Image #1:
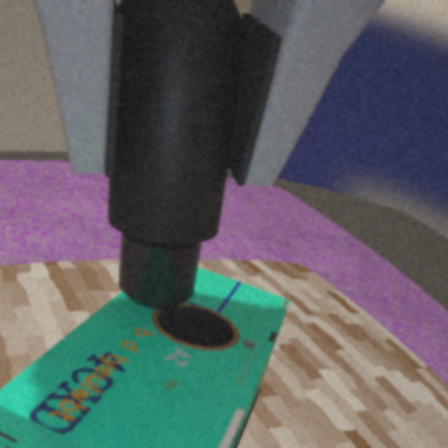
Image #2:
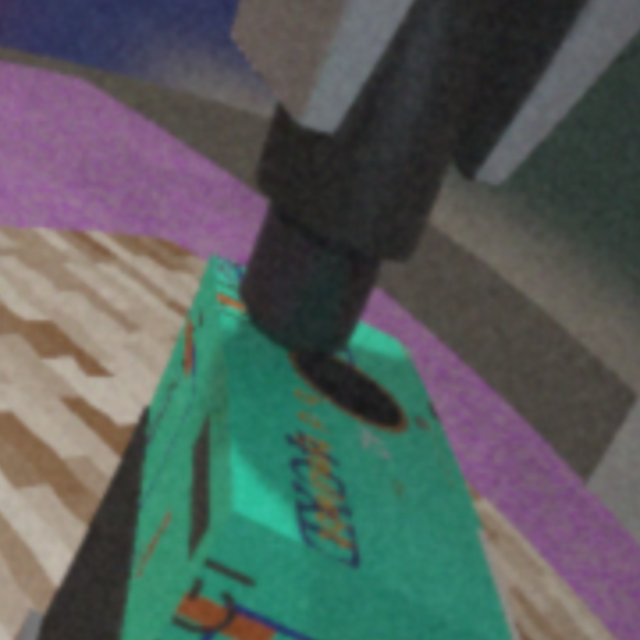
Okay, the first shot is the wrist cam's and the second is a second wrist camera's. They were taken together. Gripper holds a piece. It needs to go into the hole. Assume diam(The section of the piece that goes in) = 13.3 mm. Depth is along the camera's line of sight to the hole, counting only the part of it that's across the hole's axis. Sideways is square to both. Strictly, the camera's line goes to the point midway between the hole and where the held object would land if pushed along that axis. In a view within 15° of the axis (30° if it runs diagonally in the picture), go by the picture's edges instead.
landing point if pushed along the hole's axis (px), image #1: (153, 305)
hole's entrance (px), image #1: (196, 325)
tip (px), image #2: (286, 331)
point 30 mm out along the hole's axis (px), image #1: (233, 152)
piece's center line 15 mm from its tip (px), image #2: (338, 203)
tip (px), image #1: (155, 295)
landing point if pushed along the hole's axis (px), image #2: (278, 348)

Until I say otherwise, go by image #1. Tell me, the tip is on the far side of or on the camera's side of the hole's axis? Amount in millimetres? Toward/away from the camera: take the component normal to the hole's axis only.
3.7 mm to the far side

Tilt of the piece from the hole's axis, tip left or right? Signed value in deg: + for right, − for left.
3

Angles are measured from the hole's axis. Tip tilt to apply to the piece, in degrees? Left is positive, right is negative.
+3°

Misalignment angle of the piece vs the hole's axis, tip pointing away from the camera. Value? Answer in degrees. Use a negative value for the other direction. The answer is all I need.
4
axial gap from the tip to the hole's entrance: 2.1 mm
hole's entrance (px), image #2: (349, 387)
